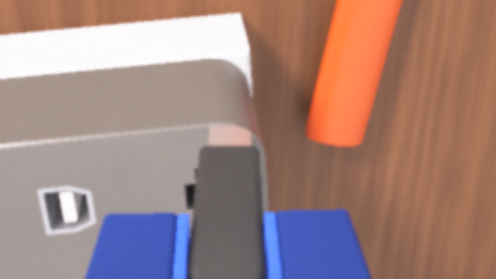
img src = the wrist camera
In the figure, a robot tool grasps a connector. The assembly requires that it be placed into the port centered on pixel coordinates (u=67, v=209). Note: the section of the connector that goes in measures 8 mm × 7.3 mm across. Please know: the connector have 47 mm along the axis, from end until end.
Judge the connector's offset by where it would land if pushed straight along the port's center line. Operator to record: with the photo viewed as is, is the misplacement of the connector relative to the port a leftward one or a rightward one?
Rightward
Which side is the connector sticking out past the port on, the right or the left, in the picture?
right
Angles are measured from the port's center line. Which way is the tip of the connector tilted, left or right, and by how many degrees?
Right, 5 degrees
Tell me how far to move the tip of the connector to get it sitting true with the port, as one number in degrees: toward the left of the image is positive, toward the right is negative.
5°
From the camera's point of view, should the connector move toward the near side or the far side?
Toward the far side.
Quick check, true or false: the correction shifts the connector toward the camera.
False
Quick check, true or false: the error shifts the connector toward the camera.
True
